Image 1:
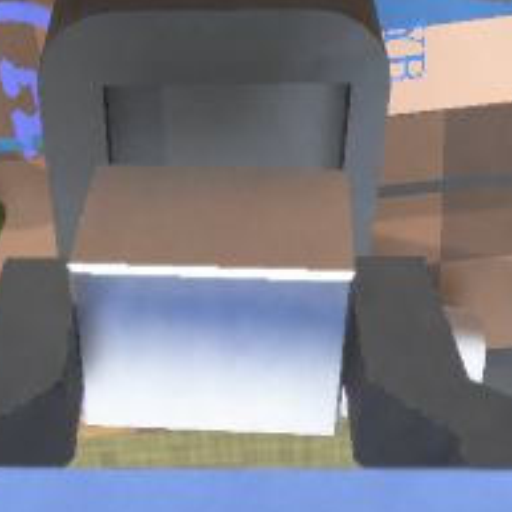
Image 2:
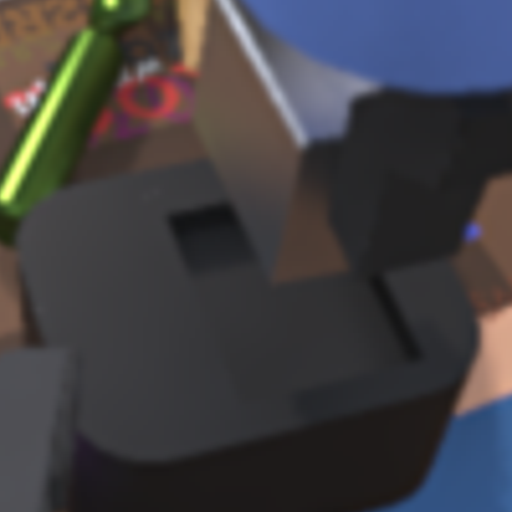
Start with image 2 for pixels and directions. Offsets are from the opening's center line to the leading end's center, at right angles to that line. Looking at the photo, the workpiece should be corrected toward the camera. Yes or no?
Yes

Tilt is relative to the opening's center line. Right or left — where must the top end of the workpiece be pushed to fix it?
It must be pushed to the left.

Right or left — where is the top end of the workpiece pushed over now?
It is pushed over to the right.

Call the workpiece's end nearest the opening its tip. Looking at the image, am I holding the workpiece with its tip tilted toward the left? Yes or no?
Yes

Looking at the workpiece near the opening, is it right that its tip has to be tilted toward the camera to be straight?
No

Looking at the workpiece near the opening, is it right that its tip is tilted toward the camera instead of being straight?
Yes

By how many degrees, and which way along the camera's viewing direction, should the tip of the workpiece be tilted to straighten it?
5° away from the camera
